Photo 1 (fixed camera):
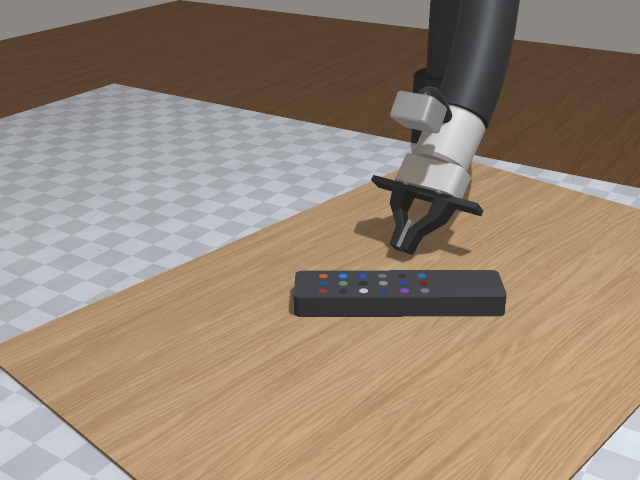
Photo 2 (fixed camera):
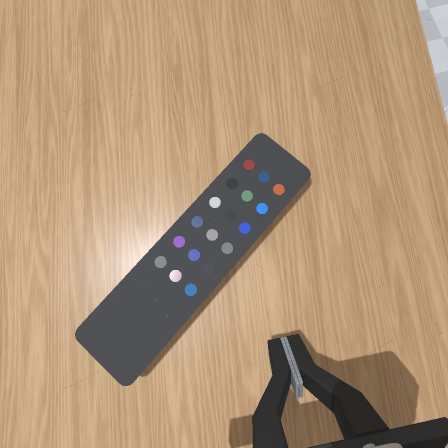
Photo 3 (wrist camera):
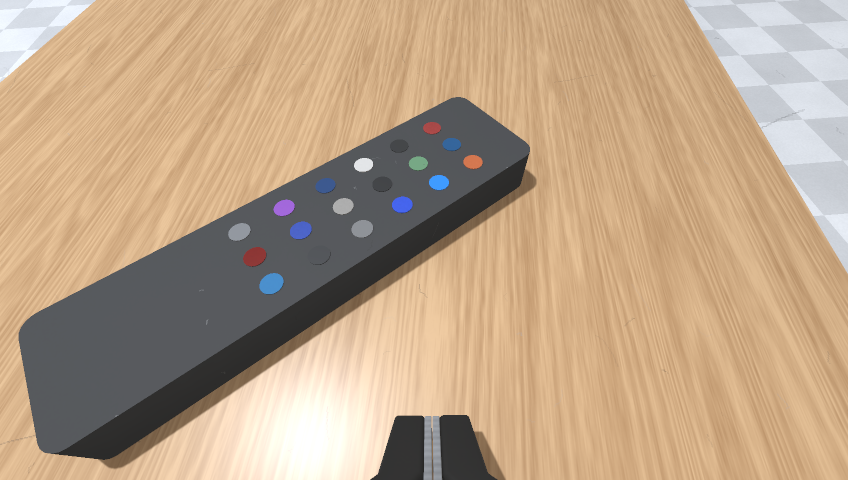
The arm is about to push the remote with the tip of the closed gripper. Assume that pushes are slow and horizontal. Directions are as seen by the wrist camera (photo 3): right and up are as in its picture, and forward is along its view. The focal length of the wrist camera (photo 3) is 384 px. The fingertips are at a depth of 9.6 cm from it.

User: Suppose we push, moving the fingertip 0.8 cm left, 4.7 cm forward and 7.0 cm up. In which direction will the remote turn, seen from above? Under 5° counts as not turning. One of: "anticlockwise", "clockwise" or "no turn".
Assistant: anticlockwise
